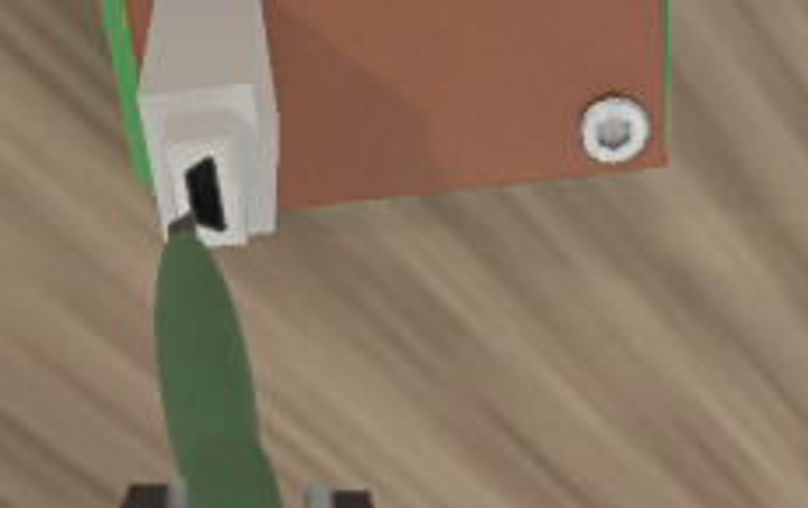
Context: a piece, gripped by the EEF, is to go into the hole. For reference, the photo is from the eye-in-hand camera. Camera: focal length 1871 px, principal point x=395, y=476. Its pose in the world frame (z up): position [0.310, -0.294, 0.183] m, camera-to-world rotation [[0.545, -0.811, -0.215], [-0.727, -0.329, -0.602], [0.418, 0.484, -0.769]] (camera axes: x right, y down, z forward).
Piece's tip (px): x=182, y=248
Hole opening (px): x=204, y=196
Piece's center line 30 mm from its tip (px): x=212, y=423
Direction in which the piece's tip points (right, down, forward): [-0.16, -0.48, 0.86]
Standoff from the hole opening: 8.4 mm
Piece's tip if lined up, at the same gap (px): x=199, y=244
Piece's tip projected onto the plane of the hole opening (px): x=188, y=200
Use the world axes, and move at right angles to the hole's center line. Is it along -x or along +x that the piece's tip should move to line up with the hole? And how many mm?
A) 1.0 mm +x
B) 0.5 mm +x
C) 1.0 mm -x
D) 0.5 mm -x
A
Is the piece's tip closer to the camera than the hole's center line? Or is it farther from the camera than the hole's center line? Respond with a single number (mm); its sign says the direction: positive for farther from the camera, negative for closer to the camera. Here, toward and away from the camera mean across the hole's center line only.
0.5
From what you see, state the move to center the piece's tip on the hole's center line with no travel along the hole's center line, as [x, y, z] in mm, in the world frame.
[1.0, -0.8, 0.5]
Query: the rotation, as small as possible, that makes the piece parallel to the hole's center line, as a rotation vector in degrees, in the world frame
[-3, -8, 2]
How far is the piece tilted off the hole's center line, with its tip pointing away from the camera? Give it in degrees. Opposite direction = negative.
7
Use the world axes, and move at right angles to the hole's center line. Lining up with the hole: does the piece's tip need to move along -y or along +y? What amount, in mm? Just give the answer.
-y, 0.8 mm
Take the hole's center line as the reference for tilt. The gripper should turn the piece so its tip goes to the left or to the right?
So the tip goes to the right.
